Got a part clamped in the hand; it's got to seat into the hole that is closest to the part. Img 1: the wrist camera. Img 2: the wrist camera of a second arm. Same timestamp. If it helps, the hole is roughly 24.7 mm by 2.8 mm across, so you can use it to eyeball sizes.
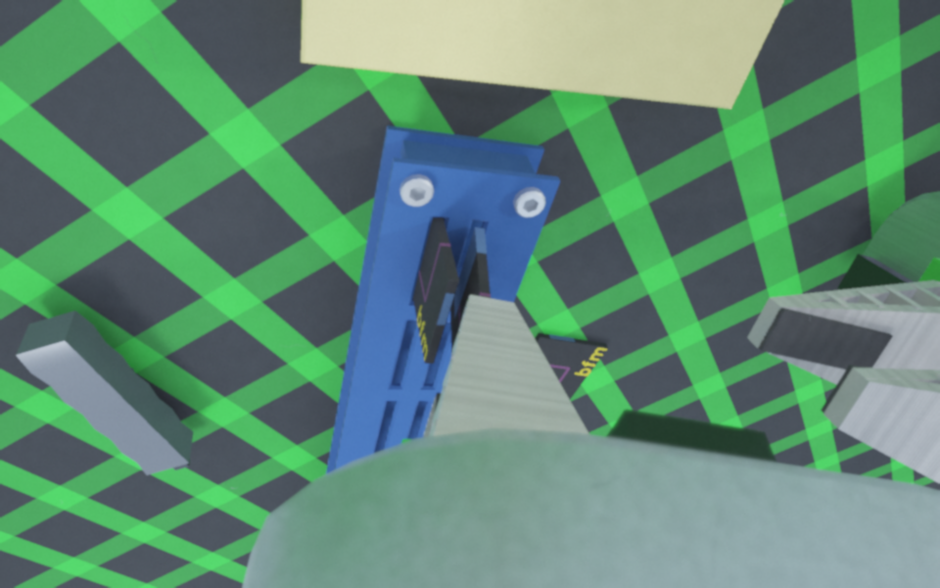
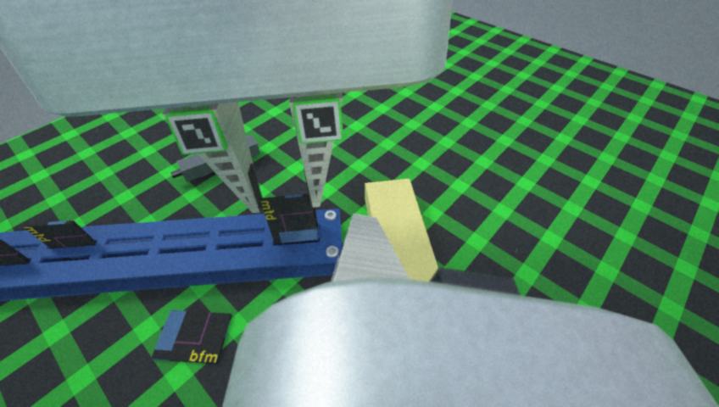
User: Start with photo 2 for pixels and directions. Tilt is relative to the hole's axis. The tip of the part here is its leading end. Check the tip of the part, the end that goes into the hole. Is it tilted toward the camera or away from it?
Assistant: Toward the camera

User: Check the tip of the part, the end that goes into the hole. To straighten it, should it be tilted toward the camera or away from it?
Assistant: Away from it

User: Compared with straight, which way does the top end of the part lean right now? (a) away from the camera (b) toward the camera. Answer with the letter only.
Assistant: a
